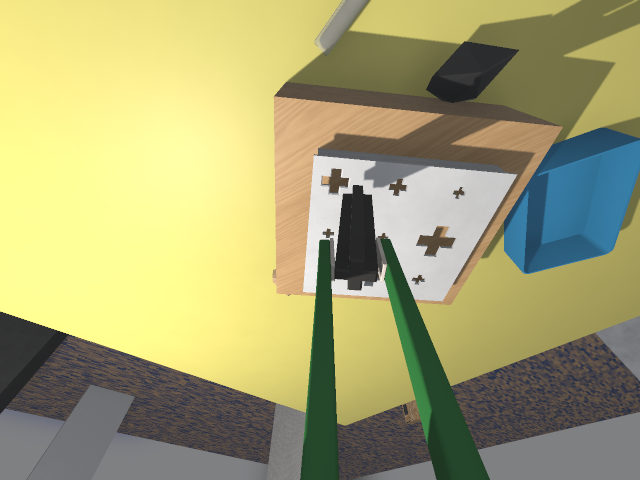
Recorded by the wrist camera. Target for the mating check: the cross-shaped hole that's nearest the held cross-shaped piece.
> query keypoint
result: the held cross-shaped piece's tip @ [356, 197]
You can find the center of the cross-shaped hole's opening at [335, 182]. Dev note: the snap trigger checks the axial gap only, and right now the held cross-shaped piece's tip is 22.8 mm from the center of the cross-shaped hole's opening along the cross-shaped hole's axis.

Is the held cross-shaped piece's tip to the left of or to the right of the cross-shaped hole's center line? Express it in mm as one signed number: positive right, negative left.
+16

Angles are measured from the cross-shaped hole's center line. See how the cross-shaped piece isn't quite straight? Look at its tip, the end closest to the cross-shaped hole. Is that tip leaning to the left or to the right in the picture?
Right

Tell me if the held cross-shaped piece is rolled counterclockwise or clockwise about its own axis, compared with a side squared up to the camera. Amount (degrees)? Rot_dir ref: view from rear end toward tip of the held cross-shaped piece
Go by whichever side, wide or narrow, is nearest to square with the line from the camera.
clockwise, 3.1°

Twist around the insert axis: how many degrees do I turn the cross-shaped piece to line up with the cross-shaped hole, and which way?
6.2°, clockwise

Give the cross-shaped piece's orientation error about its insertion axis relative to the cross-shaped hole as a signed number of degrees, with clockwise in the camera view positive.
-6.2°

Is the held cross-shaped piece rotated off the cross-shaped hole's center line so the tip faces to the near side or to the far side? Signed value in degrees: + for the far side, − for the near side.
+2.5

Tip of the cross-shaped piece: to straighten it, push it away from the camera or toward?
Toward

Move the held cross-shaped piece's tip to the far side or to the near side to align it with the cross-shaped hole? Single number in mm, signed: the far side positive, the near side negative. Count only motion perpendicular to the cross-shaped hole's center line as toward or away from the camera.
-7

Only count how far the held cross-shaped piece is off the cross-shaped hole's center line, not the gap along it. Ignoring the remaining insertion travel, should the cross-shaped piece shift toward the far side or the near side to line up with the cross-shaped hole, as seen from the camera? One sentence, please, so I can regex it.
It should shift toward the near side.
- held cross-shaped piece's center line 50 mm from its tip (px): [356, 232]
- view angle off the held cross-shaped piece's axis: 27.1°
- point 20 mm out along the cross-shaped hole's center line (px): [336, 192]
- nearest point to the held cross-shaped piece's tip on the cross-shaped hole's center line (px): [336, 194]
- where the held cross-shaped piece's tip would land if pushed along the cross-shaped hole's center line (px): [354, 185]
